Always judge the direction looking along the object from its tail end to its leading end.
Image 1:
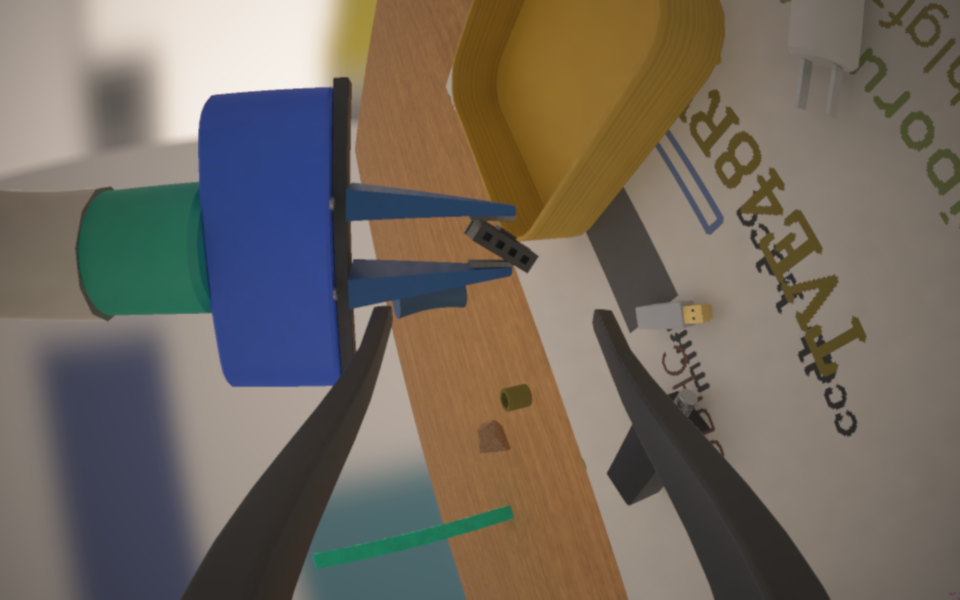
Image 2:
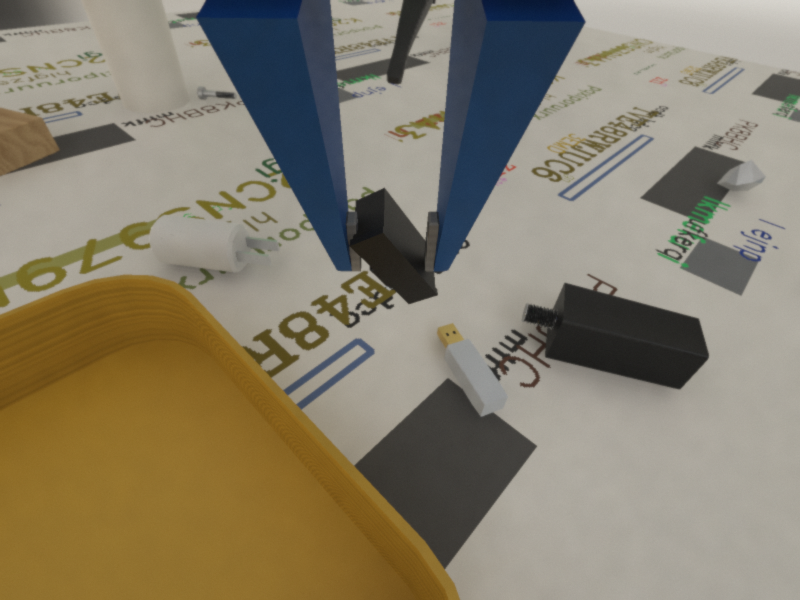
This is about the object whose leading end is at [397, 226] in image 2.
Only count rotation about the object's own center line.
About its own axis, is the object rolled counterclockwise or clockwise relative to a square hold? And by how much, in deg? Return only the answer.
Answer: Counterclockwise, 30 deg
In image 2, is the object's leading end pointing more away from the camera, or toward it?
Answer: Away
